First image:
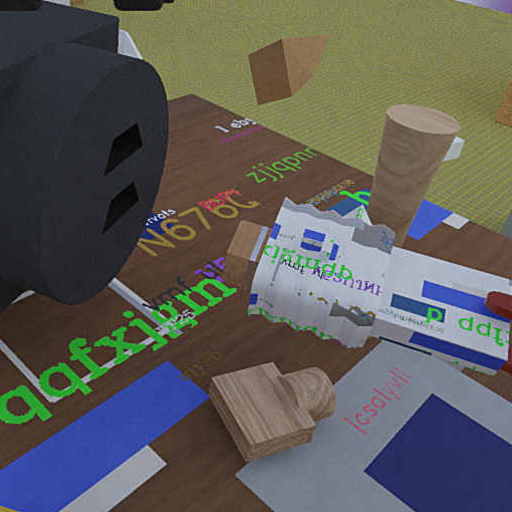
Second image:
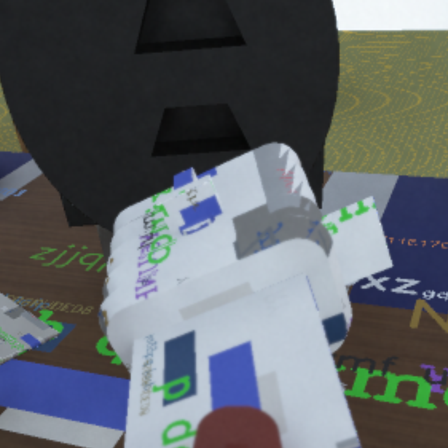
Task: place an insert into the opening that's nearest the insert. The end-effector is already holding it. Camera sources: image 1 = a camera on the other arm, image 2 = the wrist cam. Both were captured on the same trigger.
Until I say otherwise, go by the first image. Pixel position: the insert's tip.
(233, 244)

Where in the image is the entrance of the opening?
(121, 203)

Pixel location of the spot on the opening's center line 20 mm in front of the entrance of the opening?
(164, 218)

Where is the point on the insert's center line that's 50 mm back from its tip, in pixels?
(357, 282)

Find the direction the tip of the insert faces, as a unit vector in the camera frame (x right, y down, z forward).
[-0.92, -0.28, 0.28]

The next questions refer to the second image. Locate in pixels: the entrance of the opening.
(198, 130)

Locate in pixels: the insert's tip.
(215, 209)

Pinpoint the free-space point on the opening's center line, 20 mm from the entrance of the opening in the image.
(196, 151)

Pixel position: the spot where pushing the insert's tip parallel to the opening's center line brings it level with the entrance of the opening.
(216, 146)

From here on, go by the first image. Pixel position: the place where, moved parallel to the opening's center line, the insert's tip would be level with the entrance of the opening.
(127, 208)

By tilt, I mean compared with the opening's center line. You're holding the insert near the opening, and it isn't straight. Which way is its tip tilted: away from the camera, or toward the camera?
toward

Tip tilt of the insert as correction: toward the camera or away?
As correction, the tip should be tilted 3° away from the camera.

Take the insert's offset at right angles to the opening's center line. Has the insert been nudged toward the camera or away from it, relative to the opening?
Away from it

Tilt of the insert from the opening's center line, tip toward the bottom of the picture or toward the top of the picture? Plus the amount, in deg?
down, 2°

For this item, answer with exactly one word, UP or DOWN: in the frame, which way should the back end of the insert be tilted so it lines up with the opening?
DOWN

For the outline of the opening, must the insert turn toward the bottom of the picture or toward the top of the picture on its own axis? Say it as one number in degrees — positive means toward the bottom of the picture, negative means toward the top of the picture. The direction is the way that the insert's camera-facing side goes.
-18
